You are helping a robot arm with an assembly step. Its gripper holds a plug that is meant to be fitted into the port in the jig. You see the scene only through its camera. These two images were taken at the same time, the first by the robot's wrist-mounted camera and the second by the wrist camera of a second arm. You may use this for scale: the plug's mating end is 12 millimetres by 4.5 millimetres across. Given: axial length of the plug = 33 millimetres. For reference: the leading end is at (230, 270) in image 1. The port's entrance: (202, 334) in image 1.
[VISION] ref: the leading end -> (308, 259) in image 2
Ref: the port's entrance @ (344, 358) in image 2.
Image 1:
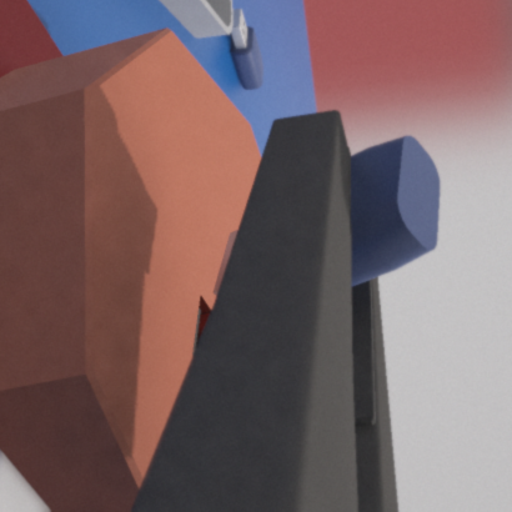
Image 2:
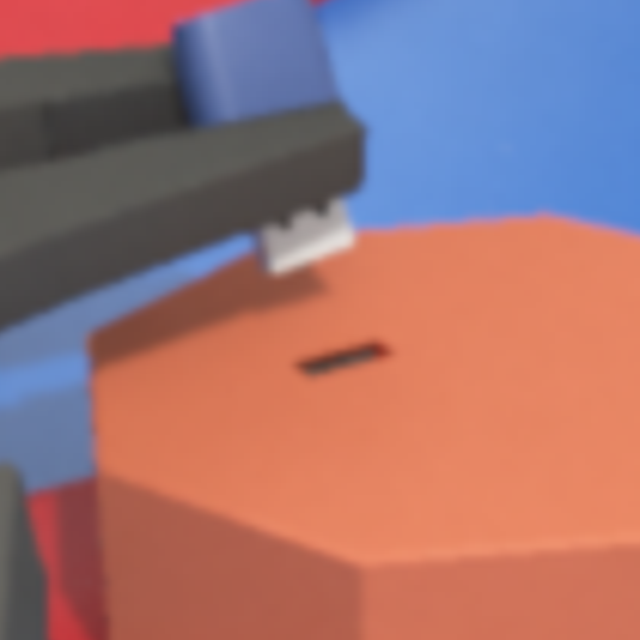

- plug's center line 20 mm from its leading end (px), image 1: (337, 225)
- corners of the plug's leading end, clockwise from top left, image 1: (229, 232), (247, 249), (232, 310), (211, 293)
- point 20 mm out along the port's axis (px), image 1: (322, 310)
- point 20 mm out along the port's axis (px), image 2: (341, 210)
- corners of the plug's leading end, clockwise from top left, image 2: (260, 273), (342, 244), (356, 244), (273, 274)
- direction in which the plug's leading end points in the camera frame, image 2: [0.30, 0.91, 0.27]
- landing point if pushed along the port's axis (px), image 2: (310, 325)
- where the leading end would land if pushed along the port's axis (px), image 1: (173, 282)

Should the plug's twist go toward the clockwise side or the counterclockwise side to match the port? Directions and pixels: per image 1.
counterclockwise

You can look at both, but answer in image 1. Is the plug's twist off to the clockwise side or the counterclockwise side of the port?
clockwise

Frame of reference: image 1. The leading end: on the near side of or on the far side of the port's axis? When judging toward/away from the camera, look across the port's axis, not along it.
near side

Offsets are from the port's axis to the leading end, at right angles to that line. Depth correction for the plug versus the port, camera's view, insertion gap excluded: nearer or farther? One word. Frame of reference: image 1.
farther

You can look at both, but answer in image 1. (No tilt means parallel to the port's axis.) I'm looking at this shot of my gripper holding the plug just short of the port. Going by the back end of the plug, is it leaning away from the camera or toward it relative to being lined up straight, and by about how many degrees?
Toward the camera, 19°

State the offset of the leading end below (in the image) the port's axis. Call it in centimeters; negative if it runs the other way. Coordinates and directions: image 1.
-0.87

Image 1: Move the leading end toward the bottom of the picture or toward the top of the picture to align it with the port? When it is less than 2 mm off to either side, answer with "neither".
down

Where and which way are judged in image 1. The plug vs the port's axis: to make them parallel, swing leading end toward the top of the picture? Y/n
yes
